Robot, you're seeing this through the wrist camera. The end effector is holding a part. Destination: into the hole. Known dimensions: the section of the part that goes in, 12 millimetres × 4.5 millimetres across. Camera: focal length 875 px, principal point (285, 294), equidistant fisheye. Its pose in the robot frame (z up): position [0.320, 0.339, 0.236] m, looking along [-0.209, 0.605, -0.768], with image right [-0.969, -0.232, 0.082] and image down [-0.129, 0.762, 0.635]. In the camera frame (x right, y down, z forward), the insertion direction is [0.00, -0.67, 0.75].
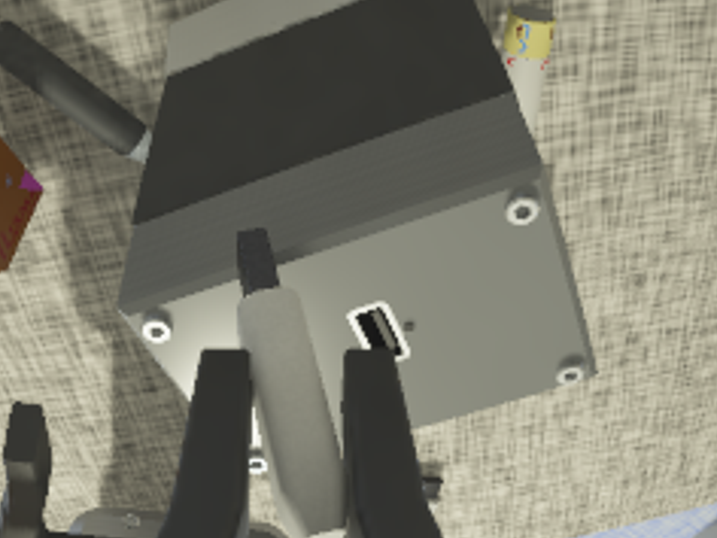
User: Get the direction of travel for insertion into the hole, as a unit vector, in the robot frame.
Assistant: [-0.07, -0.06, -1.00]
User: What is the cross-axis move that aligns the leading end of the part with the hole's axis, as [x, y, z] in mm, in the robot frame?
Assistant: [-26.1, 15.1, 1.1]
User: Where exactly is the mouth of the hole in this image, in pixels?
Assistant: (379, 334)
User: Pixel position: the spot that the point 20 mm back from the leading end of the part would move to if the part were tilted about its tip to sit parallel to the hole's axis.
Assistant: (246, 340)
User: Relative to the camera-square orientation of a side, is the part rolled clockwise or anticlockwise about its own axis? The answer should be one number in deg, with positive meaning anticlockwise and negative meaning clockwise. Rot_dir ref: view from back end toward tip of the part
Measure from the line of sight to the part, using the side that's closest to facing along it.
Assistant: -7.5
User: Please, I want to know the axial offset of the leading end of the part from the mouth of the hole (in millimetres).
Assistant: 2.3
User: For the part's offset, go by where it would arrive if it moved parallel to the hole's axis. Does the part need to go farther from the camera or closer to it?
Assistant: Farther from the camera, by 21.9 mm.
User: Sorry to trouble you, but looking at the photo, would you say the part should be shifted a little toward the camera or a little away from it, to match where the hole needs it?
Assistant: away
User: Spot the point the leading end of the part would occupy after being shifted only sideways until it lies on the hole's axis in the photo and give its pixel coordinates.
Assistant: (380, 344)
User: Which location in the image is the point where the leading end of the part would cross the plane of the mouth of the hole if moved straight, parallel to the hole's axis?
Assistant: (251, 241)
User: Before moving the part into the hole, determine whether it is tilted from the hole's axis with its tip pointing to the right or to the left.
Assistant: Left
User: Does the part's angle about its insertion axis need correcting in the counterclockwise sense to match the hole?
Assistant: Yes.
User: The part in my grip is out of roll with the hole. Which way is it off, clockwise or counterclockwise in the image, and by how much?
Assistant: Clockwise, by 23.6°.
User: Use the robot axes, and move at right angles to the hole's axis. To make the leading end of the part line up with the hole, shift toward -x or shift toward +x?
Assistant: -x
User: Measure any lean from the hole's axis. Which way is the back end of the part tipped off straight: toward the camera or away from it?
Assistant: The back end is tipped away from the camera.
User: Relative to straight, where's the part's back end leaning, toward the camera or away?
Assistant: It's leaning away from the camera.
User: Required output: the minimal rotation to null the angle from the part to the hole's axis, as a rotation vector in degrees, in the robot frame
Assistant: [14, 17, -2]
